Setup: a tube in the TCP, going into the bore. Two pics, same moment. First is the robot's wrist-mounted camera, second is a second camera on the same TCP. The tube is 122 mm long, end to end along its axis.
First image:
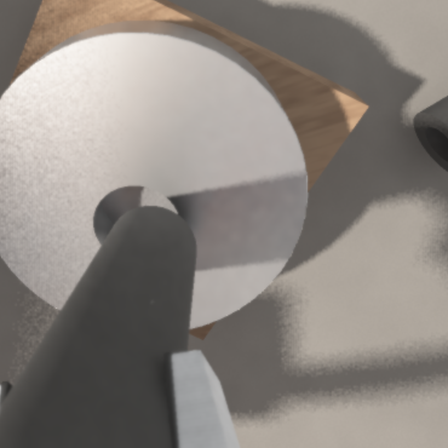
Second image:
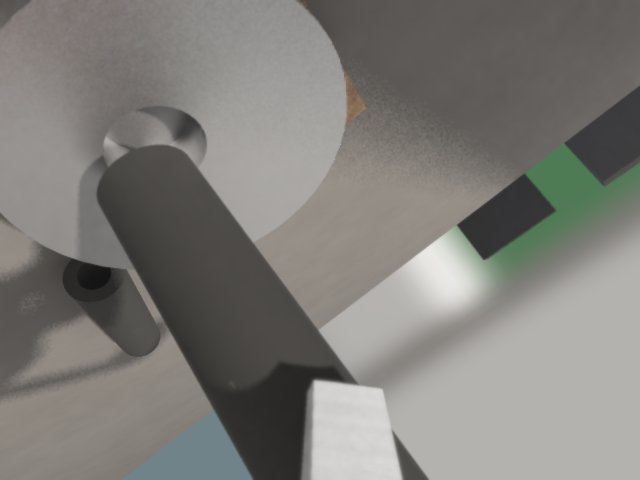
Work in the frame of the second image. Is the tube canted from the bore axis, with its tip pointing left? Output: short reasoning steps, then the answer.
Tip at [148, 185]
50 mm back along its center line: [240, 325]
If it were straight, that would be at [194, 338]
The difference has a component of 47.9 px right
At about 4.7 px/mm, that's 47.9 / 4.7 = 10.2 mm
Its tail end leans asin(10.2 / 50) = 12° that way, so its tip points left
Final answer: yes

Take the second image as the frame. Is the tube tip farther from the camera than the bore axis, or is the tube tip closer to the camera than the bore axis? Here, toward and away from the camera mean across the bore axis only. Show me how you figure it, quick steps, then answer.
The second image: tip at [148, 185], bore at [157, 149]
The first image: tip at [151, 248], bore at [136, 225]
Let g be the gap along the axis, d the offset away from the second image's camera, and s the offset to the right in the second image
s ≈ -5.2 mm
In the second image it looks 8.5 mm out along the axis: 0.62 g + 0.79 d + 0.02 s = 8.5
In the first image it looks 5.9 mm out along the axis: 0.49 g - 0.59 d - 0.64 s = 5.9
Solving: g = 9.4 mm, d = 3.5 mm
Final answer: farther

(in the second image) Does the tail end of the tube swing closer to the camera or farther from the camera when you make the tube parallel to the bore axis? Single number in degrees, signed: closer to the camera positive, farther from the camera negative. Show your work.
If it were straight, the tube would be seen about 42° from end-on
It's seen about 47° from end-on
Its tail end leans 47 - 42 = 5° farther from the camera, so its tip points closer to the camera
Final answer: 5

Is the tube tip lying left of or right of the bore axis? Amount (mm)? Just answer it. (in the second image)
5.2 mm left
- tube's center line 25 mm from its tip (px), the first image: [141, 279]
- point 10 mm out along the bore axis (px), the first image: [132, 241]
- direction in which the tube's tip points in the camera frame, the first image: [0.21, -0.16, 0.96]
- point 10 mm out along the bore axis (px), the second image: [165, 172]
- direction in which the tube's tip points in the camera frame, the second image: [-0.58, -0.69, 0.43]
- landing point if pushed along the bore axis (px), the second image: [142, 163]
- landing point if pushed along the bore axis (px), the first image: [153, 233]

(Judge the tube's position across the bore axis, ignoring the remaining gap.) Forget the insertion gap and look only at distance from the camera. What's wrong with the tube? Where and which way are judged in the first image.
Too far from the camera.

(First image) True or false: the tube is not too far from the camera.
False
